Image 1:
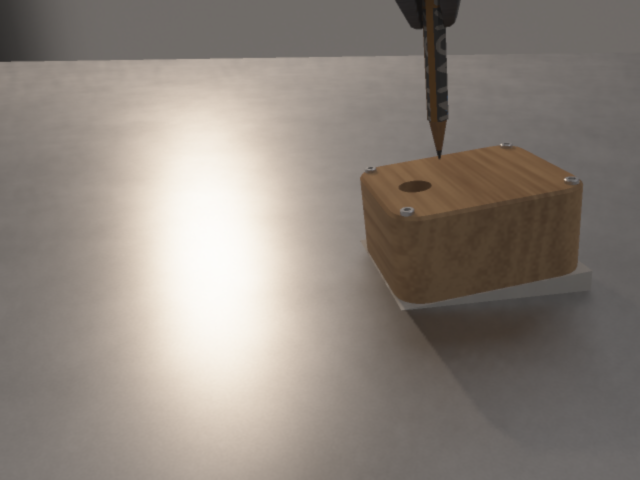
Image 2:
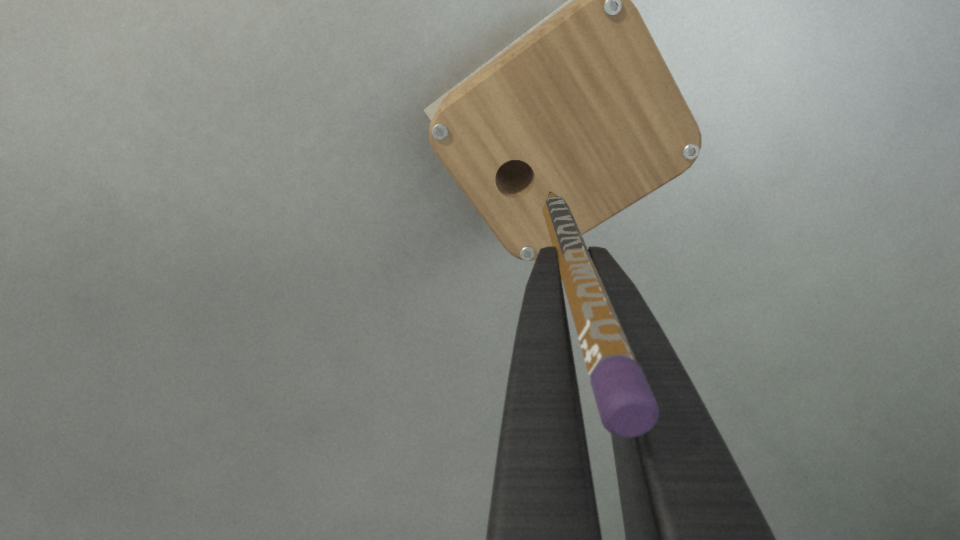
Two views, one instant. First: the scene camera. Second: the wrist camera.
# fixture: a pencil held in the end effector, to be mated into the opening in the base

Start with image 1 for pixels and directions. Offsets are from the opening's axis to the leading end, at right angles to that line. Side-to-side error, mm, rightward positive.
9.0 mm
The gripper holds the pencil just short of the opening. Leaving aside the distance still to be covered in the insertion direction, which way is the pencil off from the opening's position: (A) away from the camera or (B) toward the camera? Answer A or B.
B
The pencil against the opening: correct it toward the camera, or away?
away
